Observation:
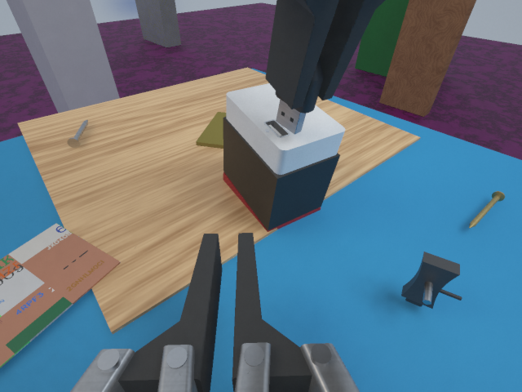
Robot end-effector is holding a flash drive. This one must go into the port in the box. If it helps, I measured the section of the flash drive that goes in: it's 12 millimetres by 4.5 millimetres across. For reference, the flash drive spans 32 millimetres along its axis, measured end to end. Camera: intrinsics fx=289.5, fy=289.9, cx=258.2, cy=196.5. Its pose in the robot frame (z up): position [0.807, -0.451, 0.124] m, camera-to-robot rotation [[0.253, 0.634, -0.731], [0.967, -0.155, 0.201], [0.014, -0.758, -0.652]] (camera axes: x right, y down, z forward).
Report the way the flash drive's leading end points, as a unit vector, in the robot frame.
[-0.16, -0.07, -0.98]
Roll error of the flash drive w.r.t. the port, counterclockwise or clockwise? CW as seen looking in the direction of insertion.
counterclockwise
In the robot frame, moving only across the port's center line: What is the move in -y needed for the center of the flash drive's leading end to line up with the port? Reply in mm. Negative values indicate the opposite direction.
2.6
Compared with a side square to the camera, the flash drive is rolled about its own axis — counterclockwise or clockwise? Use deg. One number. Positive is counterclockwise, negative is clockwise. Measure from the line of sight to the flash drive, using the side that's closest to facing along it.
-36
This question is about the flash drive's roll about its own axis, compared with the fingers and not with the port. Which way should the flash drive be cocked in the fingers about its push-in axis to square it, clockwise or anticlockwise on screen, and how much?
clockwise, 11°
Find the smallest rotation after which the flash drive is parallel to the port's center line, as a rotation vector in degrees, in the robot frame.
[2, -2, 0]
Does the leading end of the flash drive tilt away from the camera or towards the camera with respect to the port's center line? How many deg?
1 deg away
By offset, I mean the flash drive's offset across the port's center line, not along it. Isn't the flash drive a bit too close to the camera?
Yes
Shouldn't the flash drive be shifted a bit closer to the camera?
No
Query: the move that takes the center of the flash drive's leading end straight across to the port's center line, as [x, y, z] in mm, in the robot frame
[-6.8, -2.6, 1.0]
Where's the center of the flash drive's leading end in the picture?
(288, 126)
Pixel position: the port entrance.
(276, 128)
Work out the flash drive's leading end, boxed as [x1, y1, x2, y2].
[275, 118, 301, 134]
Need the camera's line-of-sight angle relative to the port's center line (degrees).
57
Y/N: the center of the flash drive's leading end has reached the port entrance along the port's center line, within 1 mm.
no
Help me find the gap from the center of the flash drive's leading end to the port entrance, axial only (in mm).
5.5
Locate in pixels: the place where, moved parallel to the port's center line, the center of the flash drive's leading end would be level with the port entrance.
(286, 136)
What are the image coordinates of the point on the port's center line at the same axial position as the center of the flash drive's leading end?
(278, 118)
